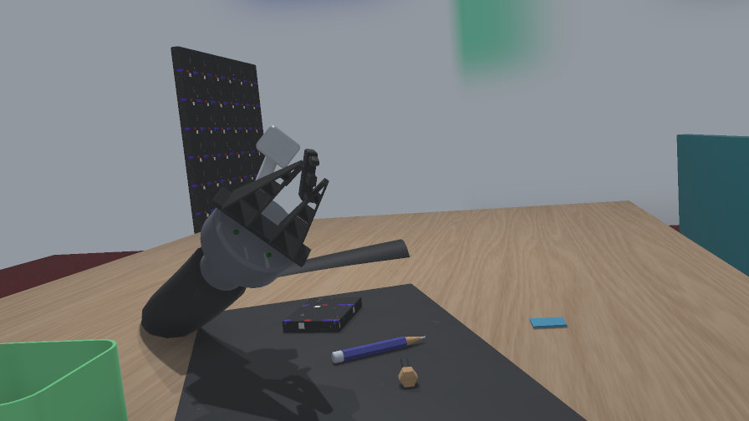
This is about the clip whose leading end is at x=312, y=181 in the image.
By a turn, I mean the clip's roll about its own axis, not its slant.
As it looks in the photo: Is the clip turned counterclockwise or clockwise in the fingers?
Counterclockwise
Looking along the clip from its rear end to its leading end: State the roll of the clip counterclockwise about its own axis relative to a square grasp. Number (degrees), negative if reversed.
-30
